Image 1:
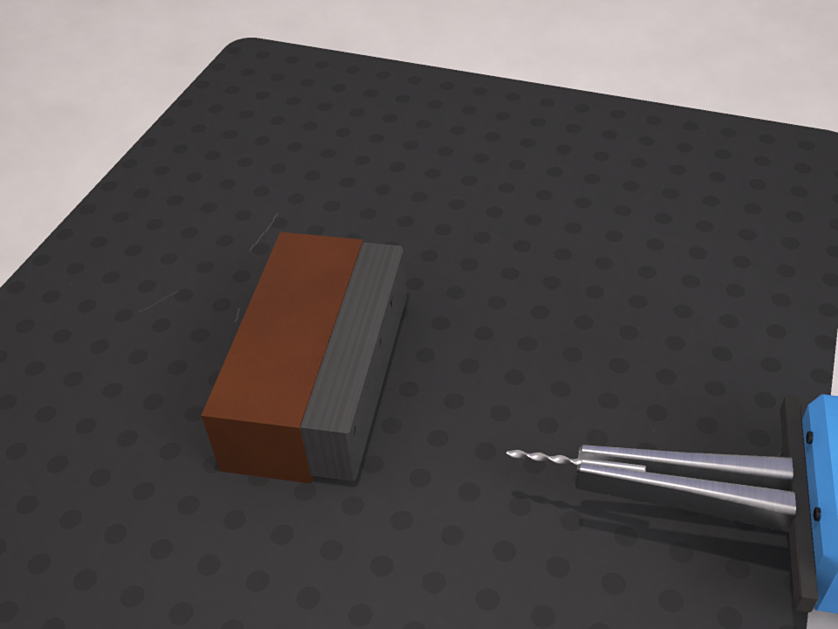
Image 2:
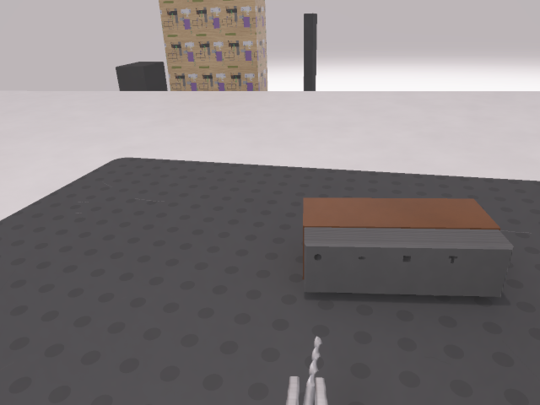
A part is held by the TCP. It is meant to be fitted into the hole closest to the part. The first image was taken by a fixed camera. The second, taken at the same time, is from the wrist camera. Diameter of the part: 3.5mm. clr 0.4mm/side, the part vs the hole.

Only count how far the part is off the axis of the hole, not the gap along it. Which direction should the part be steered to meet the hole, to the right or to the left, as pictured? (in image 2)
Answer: It should be steered to the right.
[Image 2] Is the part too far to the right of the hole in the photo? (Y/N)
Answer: N
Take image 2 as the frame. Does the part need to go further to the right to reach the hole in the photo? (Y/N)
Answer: Y
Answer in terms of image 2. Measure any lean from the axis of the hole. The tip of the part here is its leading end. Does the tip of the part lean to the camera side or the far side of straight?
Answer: It leans to the far side, by 10.1°.
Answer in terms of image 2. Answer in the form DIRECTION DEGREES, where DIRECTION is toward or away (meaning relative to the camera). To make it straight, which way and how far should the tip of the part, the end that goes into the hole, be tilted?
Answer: toward 10.1
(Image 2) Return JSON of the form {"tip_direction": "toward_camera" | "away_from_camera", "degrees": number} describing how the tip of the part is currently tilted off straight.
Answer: {"tip_direction": "away_from_camera", "degrees": 10.1}
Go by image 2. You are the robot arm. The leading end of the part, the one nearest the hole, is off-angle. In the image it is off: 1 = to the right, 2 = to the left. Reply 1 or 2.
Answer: 1
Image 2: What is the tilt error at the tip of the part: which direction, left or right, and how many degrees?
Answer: Right, 6.6°
